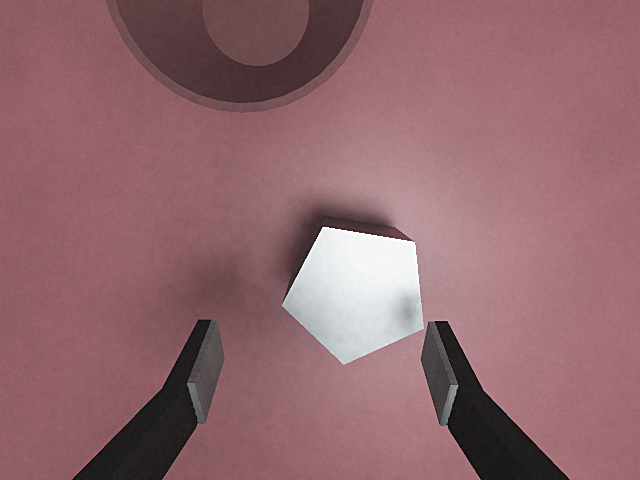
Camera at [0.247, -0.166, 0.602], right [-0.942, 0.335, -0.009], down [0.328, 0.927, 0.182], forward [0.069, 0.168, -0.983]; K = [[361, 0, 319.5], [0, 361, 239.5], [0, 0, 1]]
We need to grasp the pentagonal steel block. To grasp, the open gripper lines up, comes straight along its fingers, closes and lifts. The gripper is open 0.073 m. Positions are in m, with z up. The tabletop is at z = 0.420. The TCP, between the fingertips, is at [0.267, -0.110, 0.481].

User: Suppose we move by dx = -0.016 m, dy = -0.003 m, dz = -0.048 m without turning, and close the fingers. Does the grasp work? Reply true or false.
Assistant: true

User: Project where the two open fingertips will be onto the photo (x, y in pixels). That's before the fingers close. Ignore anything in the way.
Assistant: [276, 279] and [426, 280]

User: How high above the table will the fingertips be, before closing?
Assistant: 0.013 m
